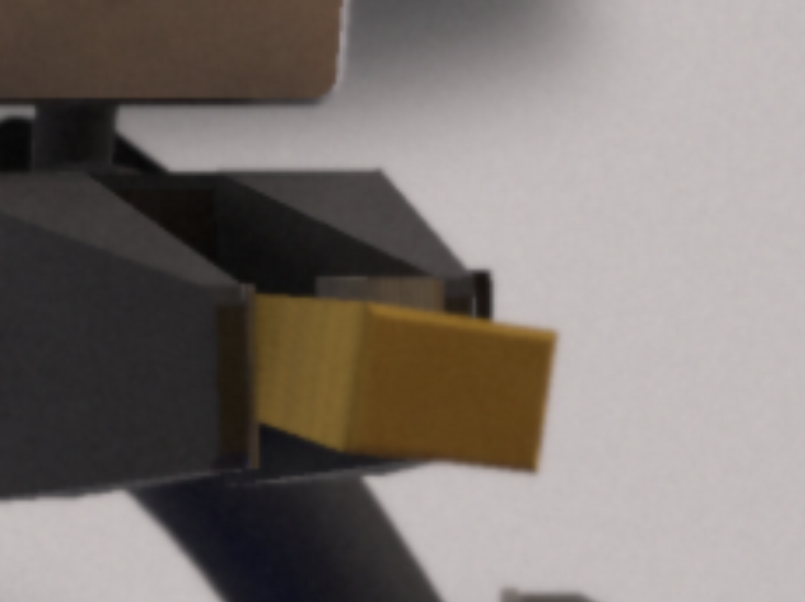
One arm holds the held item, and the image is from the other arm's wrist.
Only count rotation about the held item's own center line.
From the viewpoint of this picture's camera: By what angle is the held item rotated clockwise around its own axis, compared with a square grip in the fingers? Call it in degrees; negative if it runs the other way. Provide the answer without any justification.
10
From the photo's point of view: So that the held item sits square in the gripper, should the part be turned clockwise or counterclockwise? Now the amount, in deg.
10 deg counterclockwise
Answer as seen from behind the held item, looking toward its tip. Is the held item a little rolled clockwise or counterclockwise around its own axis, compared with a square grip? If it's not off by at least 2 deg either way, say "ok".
counterclockwise
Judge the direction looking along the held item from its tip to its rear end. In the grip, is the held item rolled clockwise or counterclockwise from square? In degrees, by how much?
10 deg clockwise
